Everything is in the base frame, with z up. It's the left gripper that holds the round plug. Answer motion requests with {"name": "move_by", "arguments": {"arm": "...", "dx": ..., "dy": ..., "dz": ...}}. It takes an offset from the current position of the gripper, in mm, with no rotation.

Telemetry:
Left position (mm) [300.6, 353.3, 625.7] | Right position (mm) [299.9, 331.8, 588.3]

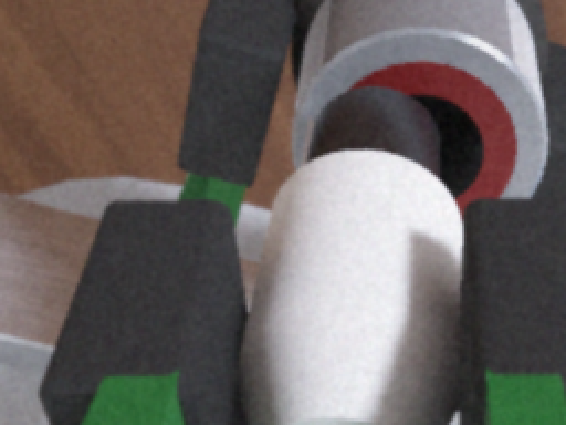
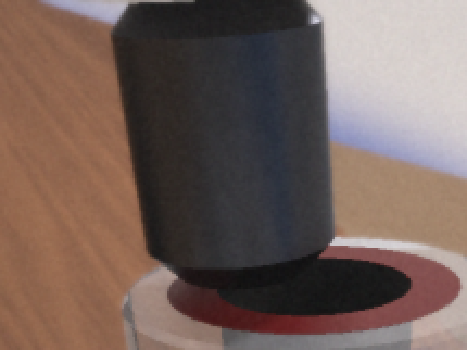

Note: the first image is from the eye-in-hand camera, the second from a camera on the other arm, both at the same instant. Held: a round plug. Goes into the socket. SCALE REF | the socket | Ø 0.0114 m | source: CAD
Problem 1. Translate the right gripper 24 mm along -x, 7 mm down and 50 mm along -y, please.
{"name": "move_by", "arguments": {"arm": "right", "dx": -24.0, "dy": -50.0, "dz": -7.0}}
